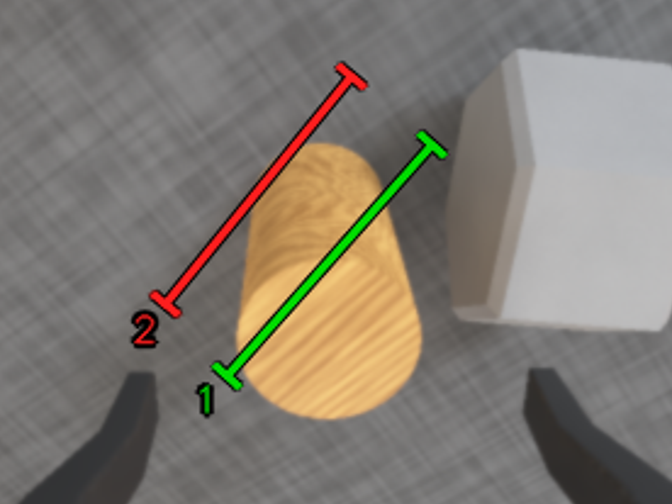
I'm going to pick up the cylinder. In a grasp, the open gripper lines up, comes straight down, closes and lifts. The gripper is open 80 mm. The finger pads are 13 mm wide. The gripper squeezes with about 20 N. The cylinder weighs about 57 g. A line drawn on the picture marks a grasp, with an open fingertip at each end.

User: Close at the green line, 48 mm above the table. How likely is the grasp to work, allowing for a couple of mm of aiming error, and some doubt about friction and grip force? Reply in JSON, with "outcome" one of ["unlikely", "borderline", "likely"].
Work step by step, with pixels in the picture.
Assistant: Open fingertips: (227, 376) and (432, 144)
Way in: clear.
The fingers overlap it by 32 mm from their tips.
Width at the pads: 38 mm
Once gripped, the pads press on it head-on.
Weight: about 57 g
Center of mass: (323, 262), 2 mm horizontally from the middle of where it's gripped
The pads can hold that.
Answer: {"outcome": "likely"}
